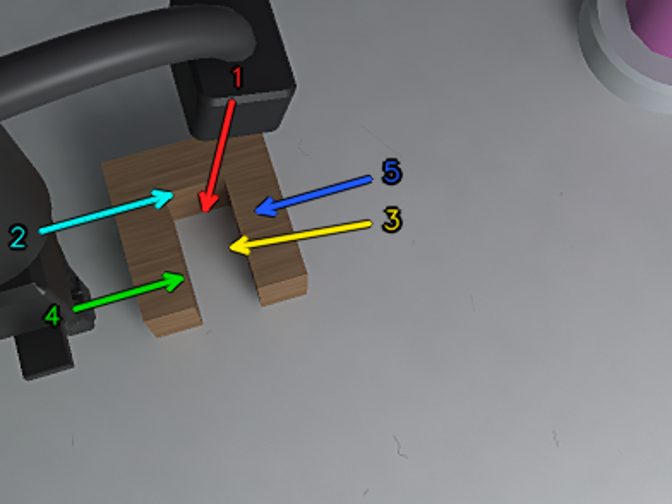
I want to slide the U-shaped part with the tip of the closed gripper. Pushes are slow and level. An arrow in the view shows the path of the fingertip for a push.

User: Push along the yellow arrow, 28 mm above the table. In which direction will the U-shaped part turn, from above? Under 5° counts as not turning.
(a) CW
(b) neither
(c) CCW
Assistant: a
